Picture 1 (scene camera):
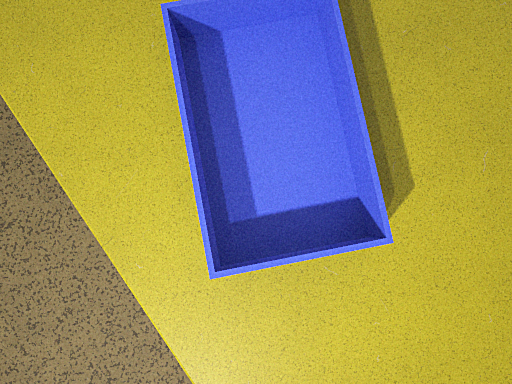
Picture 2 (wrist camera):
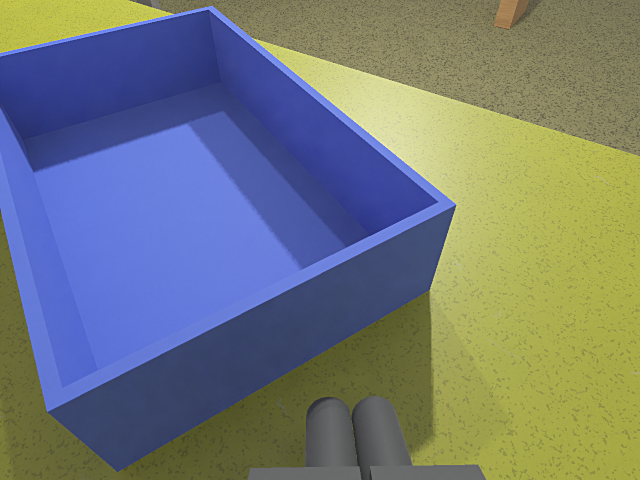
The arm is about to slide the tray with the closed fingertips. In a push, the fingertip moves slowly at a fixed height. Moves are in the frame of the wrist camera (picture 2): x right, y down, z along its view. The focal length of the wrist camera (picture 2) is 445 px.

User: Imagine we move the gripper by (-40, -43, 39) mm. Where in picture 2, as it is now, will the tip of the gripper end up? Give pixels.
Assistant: (238, 261)

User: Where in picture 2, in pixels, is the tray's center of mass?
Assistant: (183, 180)

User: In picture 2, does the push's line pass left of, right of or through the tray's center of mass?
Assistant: Through it

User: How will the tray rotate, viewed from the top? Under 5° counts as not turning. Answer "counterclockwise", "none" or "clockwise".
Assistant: none

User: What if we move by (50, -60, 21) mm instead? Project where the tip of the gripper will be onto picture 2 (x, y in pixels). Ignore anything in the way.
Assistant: (494, 214)

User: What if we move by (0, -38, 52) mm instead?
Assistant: (341, 272)
